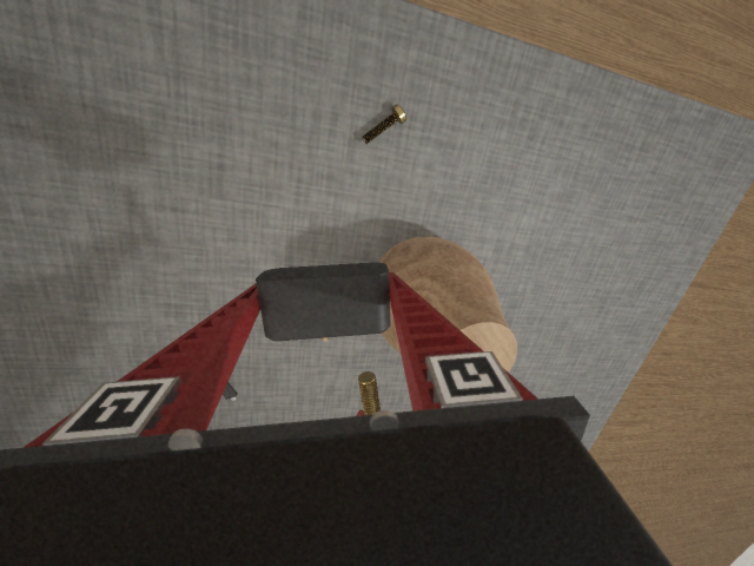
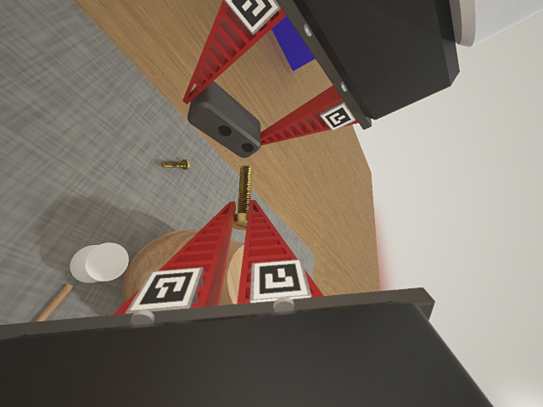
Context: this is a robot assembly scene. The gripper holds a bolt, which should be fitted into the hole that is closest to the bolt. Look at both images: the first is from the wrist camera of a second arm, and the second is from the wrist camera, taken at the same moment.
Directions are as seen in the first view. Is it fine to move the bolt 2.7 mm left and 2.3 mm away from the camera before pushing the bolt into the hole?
No. That move goes the wrong way. Tilt the bolt's rear end 4 degrees left and 7 degrees toward the camera, pivoting on its tip. Shift the bolt 2.7 mm right and 2.3 mm away from the camera. Then guide it straight in.
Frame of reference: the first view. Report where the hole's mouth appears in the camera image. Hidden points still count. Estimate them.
[370, 327]
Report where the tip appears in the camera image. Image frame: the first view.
[366, 376]
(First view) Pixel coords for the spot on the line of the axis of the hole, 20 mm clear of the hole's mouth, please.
[372, 369]
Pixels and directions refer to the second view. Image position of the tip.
[246, 168]
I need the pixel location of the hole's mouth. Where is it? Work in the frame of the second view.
[247, 147]
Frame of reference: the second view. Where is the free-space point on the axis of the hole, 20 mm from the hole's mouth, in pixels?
[246, 169]
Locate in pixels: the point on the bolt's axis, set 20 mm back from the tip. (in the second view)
[244, 196]
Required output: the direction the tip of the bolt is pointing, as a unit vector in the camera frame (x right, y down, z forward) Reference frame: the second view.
[-0.01, -0.92, 0.40]
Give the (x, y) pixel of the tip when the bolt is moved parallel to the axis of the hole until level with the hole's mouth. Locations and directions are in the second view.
[246, 144]
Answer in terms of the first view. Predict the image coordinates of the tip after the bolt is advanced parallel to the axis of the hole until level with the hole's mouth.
[363, 330]
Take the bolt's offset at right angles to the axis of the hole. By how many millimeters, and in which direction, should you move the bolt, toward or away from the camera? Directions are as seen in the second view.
3.6 mm away from the camera
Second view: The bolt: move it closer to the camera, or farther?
Farther
